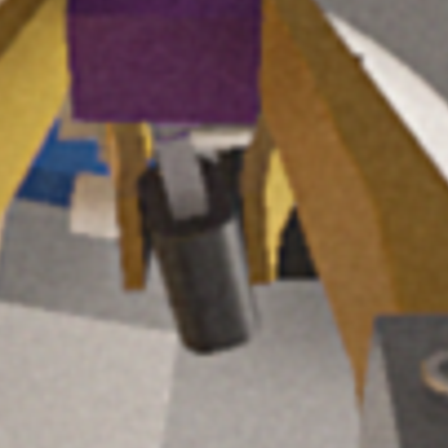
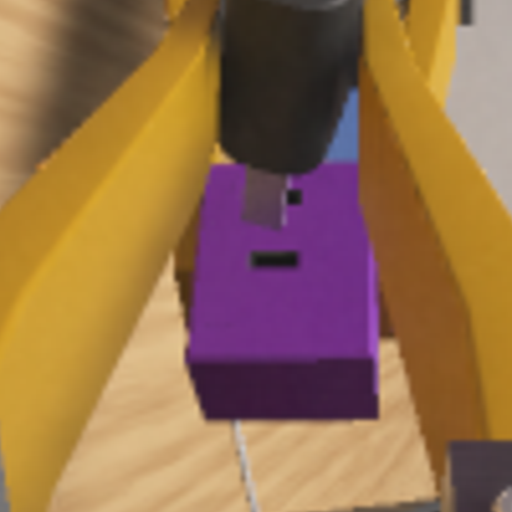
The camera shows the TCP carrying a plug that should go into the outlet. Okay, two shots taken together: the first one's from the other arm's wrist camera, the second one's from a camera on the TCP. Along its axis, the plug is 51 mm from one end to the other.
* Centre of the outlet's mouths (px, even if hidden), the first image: (159, 73)
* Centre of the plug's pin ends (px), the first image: (164, 115)
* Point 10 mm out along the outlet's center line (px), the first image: (160, 119)
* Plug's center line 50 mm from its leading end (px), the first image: (212, 308)
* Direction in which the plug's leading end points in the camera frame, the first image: [-0.17, -0.83, -0.53]
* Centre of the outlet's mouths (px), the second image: (276, 228)
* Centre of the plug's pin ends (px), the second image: (274, 194)
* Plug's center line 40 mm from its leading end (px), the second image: (297, 5)
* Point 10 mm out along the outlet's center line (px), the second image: (269, 190)
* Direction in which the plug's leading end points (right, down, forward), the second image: [-0.13, 0.69, 0.71]
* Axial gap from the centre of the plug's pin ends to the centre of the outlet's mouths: 9 mm
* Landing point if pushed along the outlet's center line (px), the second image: (280, 230)
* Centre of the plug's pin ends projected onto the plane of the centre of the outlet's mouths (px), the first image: (164, 72)
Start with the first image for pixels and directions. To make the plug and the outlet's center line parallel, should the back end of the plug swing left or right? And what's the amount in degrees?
Left, 10 degrees
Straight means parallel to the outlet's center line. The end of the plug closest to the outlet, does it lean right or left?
It leans left.
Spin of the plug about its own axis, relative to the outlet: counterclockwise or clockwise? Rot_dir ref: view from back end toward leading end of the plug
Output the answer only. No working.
Clockwise
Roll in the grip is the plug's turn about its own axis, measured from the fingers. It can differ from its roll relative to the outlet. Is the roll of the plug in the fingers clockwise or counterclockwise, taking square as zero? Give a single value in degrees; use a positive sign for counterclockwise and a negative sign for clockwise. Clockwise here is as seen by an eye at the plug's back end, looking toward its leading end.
-14
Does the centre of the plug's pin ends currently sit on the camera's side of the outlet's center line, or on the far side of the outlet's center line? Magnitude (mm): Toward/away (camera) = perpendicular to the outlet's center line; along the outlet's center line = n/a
0 mm
